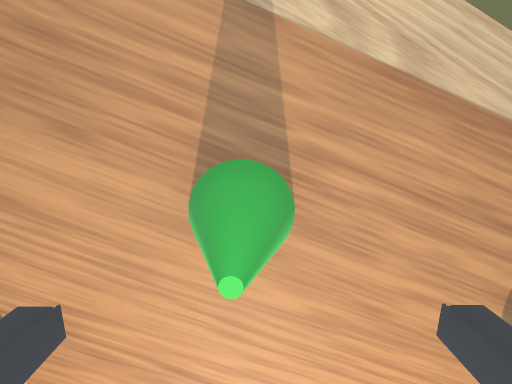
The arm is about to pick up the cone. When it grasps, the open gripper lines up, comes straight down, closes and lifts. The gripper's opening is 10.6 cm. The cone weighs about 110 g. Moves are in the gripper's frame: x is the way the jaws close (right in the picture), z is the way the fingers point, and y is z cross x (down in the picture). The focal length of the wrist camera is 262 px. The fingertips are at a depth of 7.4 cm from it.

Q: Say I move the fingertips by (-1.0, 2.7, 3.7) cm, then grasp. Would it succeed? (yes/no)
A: no

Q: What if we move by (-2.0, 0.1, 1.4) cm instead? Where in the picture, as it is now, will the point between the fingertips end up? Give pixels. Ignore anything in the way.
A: (193, 295)
